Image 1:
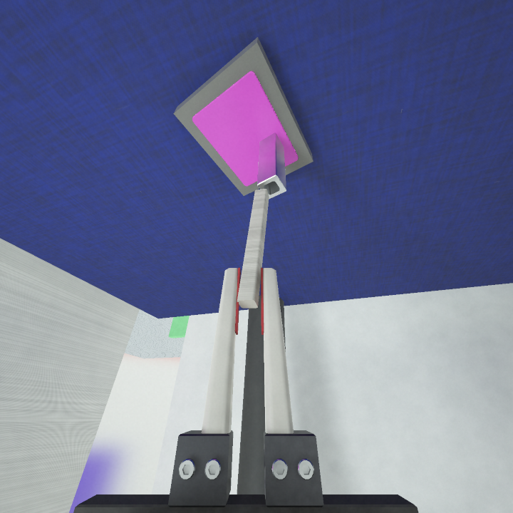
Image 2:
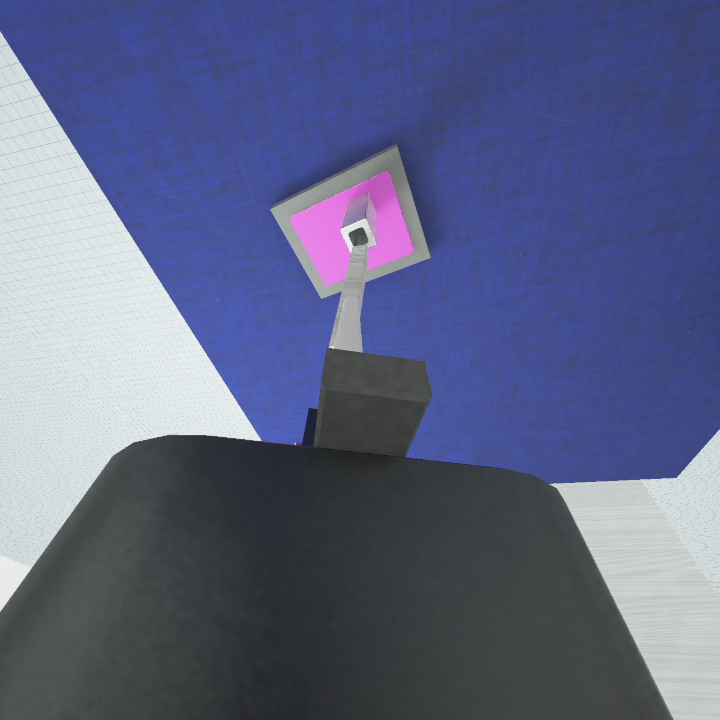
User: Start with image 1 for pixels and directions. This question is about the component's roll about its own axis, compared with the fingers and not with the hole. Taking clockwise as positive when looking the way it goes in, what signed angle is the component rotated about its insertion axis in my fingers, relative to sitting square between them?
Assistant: -14°

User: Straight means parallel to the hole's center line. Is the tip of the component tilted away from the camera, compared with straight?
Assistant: Yes

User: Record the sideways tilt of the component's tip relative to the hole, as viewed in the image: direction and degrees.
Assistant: Right, 3°

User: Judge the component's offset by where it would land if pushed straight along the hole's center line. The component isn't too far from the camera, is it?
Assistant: Yes, it is.

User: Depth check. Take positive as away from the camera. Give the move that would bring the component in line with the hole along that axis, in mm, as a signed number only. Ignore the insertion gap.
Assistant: -2.2

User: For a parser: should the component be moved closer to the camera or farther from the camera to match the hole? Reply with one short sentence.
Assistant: It should be moved closer to the camera.

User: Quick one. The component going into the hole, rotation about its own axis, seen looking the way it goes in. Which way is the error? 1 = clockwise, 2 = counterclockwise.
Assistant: 1

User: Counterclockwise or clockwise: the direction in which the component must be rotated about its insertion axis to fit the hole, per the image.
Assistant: counterclockwise

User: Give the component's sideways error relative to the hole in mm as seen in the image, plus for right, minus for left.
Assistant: -6.8 mm
